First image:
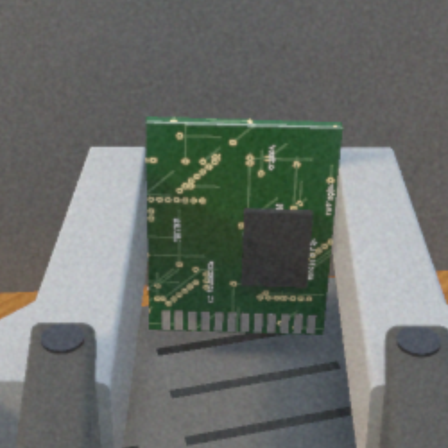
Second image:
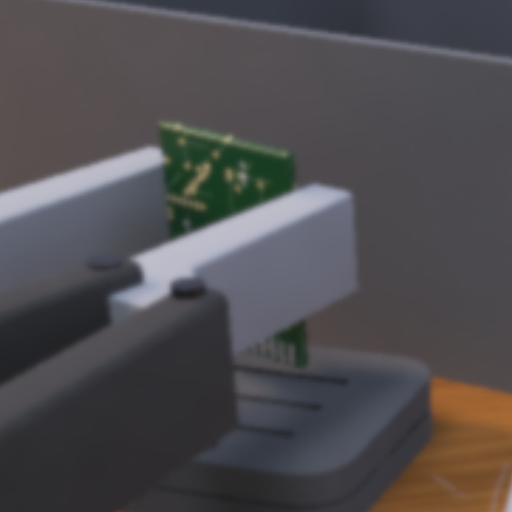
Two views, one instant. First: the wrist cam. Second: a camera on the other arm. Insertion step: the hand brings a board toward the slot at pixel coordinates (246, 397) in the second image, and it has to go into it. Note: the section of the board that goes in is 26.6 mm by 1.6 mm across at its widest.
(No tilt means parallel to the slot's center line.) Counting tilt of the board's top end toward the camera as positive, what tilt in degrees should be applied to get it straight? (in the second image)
-2°
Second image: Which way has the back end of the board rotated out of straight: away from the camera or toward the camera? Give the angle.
Toward the camera, 2°
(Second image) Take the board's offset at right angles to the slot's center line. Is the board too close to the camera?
No.
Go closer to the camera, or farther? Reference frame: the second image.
Closer.
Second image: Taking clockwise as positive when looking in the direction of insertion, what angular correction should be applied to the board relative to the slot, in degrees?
-15°
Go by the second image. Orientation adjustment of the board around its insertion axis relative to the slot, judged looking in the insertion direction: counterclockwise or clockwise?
counterclockwise
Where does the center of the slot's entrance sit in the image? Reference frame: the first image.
(256, 379)
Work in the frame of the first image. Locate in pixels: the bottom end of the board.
(236, 330)
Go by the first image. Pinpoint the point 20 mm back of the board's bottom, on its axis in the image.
(240, 222)
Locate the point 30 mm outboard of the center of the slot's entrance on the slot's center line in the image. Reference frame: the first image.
(258, 214)
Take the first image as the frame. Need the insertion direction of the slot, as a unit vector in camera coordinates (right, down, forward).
[0.01, 0.86, 0.51]
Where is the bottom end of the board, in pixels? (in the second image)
(242, 348)
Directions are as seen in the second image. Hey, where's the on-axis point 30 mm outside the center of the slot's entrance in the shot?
(231, 225)
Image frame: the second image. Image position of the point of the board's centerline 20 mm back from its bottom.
(233, 235)
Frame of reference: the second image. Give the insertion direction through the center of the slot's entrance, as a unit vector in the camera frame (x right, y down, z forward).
[-0.02, 0.92, 0.39]
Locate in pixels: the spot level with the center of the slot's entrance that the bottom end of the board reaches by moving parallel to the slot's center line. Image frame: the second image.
(246, 385)
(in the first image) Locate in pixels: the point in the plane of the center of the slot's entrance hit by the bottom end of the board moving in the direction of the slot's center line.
(235, 364)
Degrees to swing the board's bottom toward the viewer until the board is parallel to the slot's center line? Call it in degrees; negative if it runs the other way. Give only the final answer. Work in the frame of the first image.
+2
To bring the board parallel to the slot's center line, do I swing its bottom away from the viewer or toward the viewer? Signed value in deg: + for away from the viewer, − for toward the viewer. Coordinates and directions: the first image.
-2
